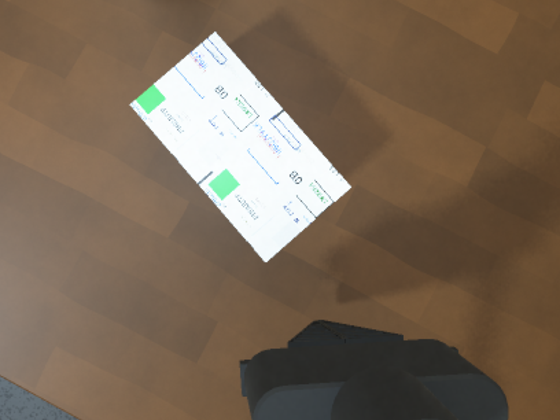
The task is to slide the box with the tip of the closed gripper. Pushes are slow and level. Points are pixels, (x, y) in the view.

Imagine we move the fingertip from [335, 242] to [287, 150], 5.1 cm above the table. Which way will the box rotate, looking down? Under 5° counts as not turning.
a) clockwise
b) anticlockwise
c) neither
b
